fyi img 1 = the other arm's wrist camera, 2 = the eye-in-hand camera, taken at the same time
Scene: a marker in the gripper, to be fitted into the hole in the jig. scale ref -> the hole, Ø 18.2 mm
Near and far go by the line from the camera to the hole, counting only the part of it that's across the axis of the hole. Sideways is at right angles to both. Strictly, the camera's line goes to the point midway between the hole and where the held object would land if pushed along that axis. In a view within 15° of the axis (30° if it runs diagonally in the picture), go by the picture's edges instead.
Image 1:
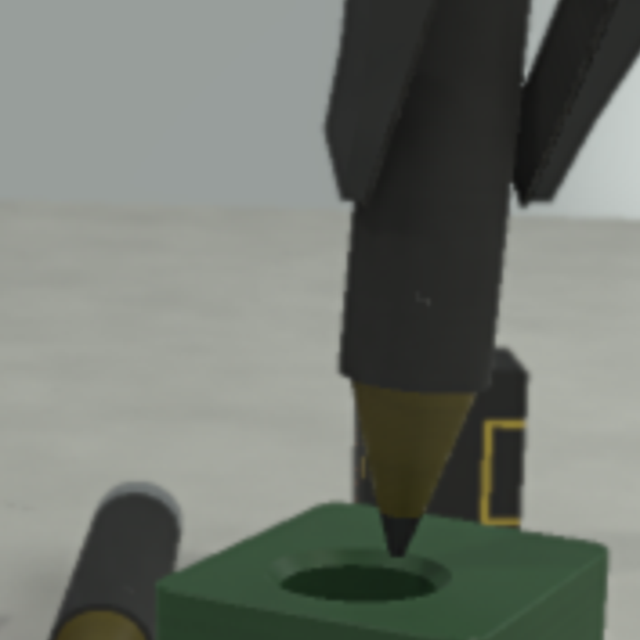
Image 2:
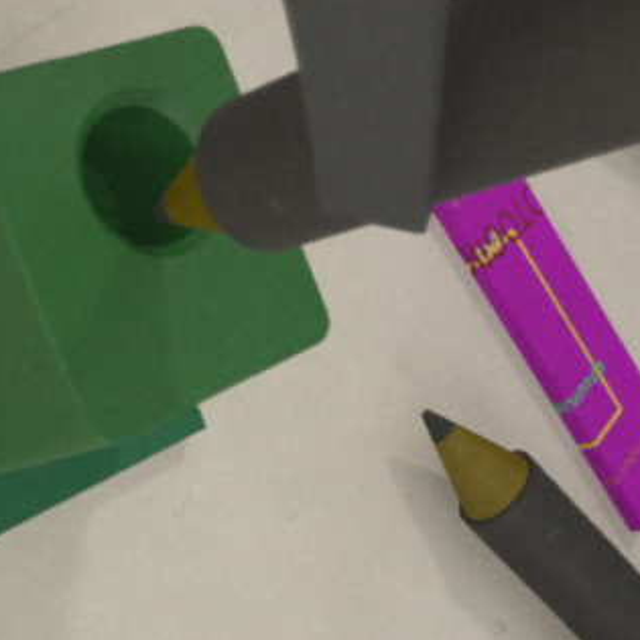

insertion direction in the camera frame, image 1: [-0.06, 0.97, 0.25]
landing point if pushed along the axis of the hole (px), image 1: (396, 566)
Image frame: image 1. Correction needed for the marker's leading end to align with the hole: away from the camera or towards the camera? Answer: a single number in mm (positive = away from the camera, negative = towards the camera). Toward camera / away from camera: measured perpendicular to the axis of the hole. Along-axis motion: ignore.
-3.5
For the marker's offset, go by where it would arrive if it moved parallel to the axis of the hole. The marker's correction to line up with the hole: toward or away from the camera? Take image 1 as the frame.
Toward
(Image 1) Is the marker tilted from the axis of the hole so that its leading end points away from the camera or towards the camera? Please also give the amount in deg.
1° towards
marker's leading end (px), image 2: (159, 212)
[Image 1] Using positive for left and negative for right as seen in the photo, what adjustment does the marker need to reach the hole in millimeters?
+4.3 mm
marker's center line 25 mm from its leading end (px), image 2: (280, 167)
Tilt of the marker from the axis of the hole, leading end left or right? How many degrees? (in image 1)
3° left
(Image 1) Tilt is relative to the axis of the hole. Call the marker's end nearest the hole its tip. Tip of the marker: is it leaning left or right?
Left.
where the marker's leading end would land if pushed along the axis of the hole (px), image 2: (153, 215)
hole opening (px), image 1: (359, 573)
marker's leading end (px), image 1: (396, 555)
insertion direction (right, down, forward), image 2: [-0.66, 0.23, 0.71]
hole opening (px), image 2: (153, 172)
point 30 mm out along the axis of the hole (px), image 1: (367, 320)
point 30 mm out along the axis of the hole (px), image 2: (304, 97)
